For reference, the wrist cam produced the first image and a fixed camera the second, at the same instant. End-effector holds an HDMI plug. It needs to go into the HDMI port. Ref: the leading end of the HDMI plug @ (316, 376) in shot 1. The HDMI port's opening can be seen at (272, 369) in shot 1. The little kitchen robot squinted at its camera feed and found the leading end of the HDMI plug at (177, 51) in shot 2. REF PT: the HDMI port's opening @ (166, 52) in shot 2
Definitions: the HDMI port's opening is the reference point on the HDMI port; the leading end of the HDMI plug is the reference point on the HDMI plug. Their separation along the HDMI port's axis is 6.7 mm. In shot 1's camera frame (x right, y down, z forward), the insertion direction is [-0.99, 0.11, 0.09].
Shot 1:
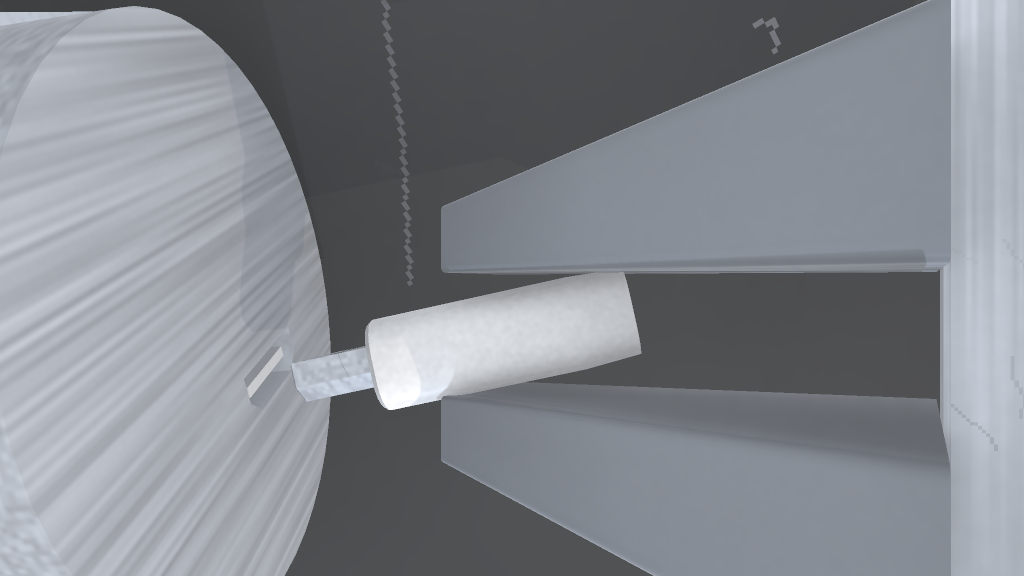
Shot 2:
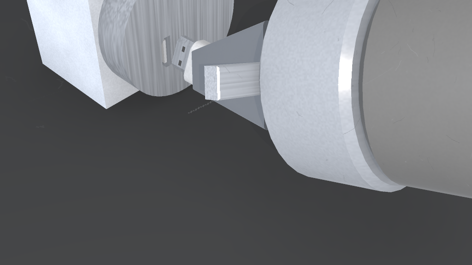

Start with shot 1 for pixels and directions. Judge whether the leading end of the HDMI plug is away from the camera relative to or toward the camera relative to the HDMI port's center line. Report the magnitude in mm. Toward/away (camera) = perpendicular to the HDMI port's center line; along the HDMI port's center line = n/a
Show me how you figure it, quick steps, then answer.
Shot 1: leading end at (316, 376), HDMI port at (272, 369)
Shot 2: leading end at (177, 51), HDMI port at (166, 52)
Let g be the gap along the axis, d the offset away from shot 1's camera, and s the offset downward in shot 1
s ≈ 1.4 mm
In shot 1 it looks 4.7 mm out along the axis: 0.91 g + 0.41 d = 4.7
In shot 2 it looks -2.7 mm across the axis (down is positive): 0.93 d + 0.36 s = -2.7
Solving: g = 6.7 mm, d = -3.4 mm
=> Toward, 3.4 mm

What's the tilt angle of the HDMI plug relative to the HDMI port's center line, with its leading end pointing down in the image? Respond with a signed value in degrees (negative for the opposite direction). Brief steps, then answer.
Leading end at (316, 376)
30 mm back along its center line: (566, 323)
If it were straight, that would be at (570, 351)
The difference has a component of 28.8 px up in the image
At about 8.81 px/mm, that's 28.8 / 8.81 = 3.3 mm
Its rear end leans asin(3.3 / 30) = 6° that way, so its leading end points down in the image
=> 6

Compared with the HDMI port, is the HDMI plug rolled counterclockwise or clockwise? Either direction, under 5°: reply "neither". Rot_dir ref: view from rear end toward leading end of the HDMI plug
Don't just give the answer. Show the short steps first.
Across its leading end, its midline runs from (312, 358) to (320, 395)
Matched to the HDMI port, that would run from (309, 360) to (322, 393)
So it's rolled about 21° clockwise
=> Clockwise

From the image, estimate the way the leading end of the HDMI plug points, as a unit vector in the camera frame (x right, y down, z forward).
[-0.97, 0.21, 0.08]

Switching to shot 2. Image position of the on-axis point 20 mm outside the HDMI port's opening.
(199, 72)

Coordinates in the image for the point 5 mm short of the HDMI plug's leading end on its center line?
(186, 56)

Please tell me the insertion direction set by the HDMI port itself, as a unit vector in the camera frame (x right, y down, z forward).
[-0.74, -0.47, 0.48]

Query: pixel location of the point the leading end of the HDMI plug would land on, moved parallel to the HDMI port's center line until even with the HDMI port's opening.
(166, 45)

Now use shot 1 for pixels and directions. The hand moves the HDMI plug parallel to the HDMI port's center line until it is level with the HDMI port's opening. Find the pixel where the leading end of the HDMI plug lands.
(261, 382)
